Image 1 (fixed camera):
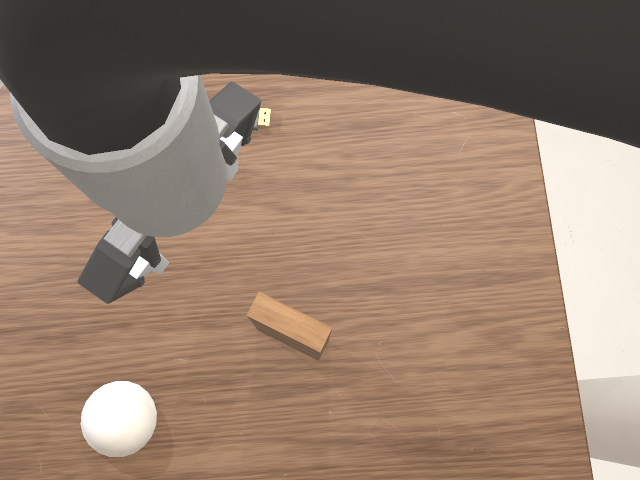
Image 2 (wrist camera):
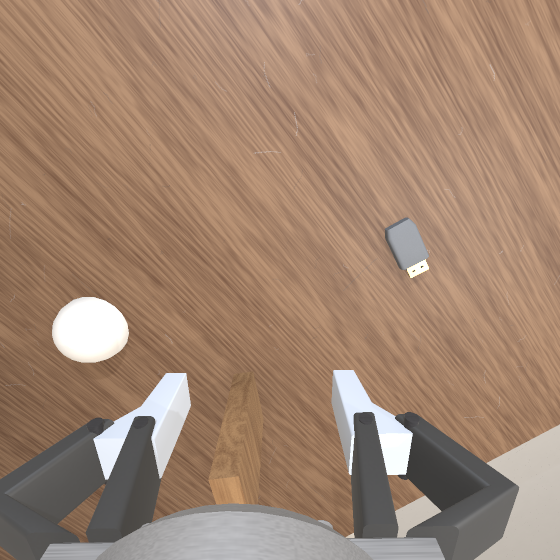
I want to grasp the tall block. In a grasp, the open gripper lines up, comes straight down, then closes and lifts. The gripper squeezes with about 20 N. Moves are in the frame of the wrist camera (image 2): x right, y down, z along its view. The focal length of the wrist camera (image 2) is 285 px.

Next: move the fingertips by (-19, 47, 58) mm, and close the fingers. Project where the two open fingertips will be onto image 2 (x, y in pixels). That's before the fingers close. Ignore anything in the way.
(187, 428) and (285, 426)

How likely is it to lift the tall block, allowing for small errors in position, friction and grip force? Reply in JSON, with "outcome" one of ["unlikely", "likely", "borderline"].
{"outcome": "likely"}

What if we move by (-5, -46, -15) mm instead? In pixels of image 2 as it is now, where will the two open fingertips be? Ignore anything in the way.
(164, 287) and (327, 283)

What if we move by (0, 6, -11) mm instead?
(180, 415) and (338, 412)

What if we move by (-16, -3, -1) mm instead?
(152, 382) and (296, 380)

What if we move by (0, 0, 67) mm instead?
(220, 351) and (314, 350)

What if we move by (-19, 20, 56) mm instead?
(186, 387) and (285, 386)

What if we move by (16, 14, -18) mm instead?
(215, 446) and (382, 443)

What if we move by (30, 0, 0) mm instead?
(256, 390) and (399, 387)
